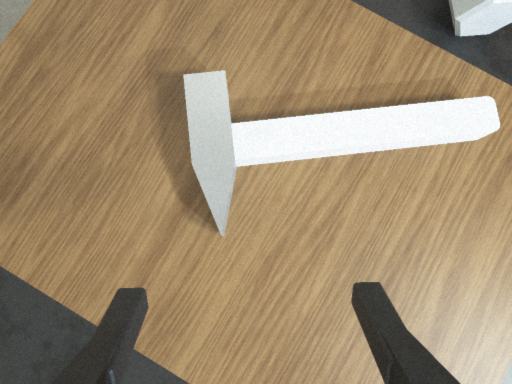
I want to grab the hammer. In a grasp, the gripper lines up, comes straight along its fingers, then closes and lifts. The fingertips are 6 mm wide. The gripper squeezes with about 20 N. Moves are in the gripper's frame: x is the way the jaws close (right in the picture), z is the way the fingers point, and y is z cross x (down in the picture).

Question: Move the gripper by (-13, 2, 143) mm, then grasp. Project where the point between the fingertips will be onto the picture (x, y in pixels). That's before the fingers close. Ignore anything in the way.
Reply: (228, 164)

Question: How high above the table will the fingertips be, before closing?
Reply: 20 mm

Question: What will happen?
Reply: It's held firmly, and lifts cleanly.

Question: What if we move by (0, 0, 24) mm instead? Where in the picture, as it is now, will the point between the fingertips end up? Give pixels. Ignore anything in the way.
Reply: (249, 254)

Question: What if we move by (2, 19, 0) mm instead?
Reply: (258, 344)

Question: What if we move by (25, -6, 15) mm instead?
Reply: (324, 252)

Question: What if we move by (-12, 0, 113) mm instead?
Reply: (227, 175)

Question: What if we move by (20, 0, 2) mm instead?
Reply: (314, 290)

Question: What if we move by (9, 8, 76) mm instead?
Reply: (266, 214)

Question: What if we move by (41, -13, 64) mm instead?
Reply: (338, 180)
